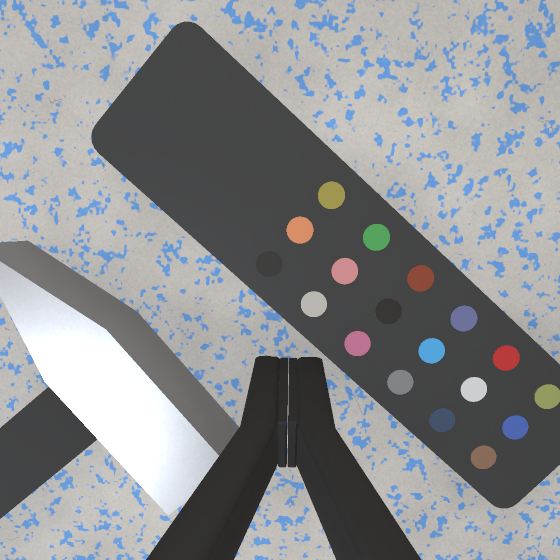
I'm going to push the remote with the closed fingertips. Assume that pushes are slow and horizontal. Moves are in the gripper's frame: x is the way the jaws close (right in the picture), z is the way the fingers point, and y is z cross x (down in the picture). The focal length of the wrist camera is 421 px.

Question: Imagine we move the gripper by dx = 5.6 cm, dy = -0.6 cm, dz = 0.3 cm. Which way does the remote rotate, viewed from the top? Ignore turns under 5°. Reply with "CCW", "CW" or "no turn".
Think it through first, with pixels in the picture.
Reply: The push goes from (288, 379) to (479, 361).
In the picture, it goes mostly right.
The center of mass is at (351, 277).
The push's line passes below the center of mass.
Pushing right, below the center of mass, turns it counterclockwise.
Answer: CCW

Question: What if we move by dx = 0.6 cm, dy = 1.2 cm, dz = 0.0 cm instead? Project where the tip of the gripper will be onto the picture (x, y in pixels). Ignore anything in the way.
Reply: (308, 406)

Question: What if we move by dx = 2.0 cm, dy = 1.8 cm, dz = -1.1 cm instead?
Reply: (355, 449)

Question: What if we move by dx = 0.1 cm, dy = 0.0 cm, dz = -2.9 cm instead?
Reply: (289, 469)

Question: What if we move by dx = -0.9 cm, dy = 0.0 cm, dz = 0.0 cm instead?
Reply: (259, 379)

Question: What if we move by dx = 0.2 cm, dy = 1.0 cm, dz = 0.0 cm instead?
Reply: (294, 402)
